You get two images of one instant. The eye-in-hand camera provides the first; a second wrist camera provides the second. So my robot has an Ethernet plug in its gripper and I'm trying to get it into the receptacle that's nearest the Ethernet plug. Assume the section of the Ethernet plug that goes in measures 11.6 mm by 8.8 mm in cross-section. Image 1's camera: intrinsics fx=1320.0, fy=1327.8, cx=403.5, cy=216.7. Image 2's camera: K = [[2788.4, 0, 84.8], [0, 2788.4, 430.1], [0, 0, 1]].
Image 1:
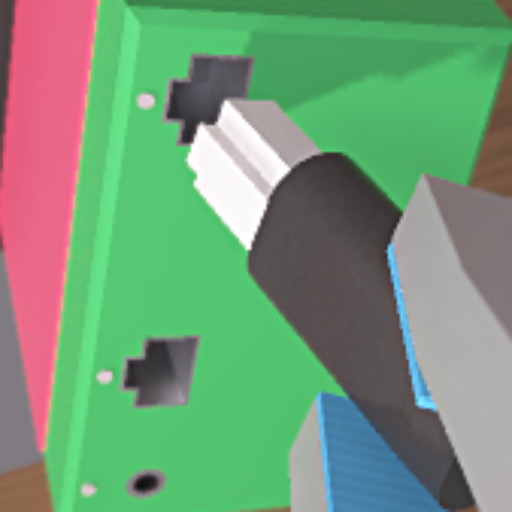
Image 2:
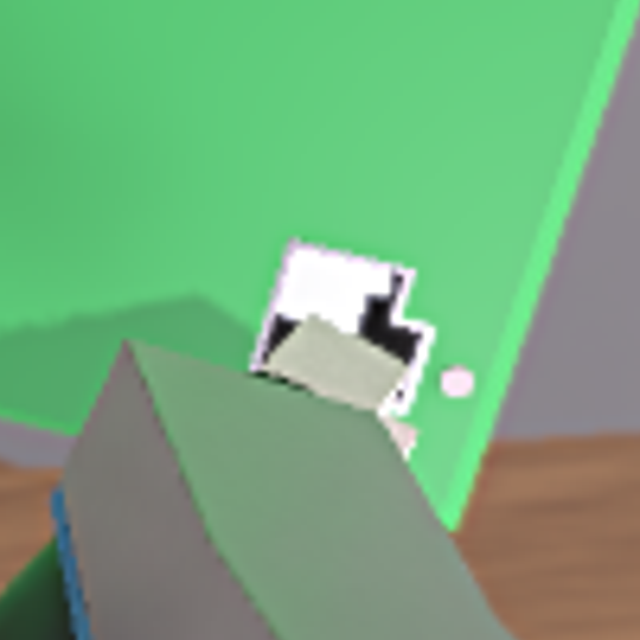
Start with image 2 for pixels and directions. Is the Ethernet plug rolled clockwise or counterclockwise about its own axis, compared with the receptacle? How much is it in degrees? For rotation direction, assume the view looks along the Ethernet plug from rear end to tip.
Clockwise, 10 deg
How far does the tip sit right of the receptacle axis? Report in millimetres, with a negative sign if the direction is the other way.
0
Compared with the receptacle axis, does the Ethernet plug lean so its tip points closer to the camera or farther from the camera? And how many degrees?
Farther, 6 deg
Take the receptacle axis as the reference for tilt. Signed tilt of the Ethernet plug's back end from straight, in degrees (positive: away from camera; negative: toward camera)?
-6°
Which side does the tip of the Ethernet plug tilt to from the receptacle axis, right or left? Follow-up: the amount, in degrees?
Right, 16 deg
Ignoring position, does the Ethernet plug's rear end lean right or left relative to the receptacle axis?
Left
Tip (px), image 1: (232, 141)
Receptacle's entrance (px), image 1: (215, 101)
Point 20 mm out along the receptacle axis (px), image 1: (255, 196)
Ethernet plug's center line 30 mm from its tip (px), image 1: (376, 304)
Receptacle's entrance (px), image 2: (323, 346)
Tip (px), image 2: (320, 416)
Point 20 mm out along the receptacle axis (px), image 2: (316, 511)
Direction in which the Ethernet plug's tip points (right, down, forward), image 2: [0.36, -0.36, 0.86]
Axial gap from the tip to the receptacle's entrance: 9 mm
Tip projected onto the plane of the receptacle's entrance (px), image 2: (323, 347)
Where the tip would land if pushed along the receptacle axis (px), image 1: (215, 101)
